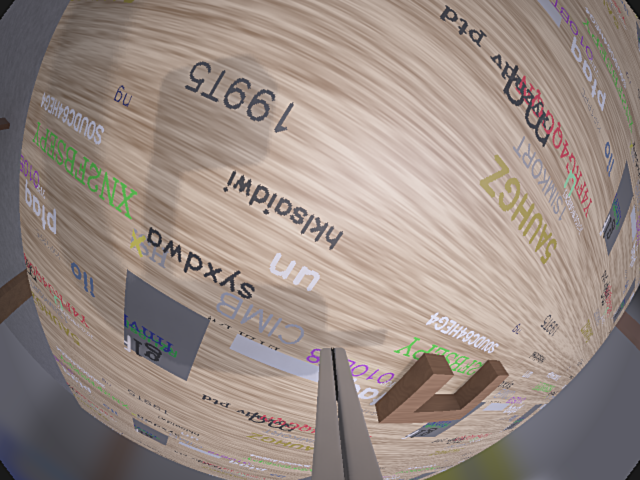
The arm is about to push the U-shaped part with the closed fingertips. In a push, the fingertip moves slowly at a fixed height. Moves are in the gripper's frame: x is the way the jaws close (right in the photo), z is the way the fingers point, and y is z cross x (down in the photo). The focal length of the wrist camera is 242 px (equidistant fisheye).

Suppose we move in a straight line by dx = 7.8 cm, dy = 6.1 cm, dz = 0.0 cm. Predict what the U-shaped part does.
It slides along with almost no turn.
